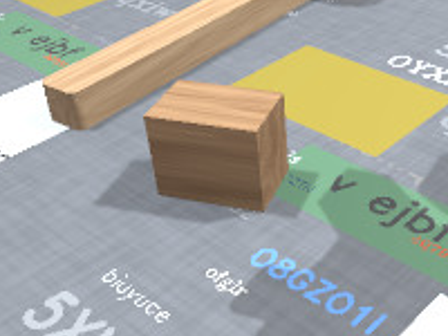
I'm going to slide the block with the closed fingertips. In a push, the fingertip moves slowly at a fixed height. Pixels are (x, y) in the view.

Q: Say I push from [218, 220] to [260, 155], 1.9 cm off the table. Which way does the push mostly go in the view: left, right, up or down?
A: up

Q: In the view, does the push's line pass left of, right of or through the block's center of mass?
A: Right of it

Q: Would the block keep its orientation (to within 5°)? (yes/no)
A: no
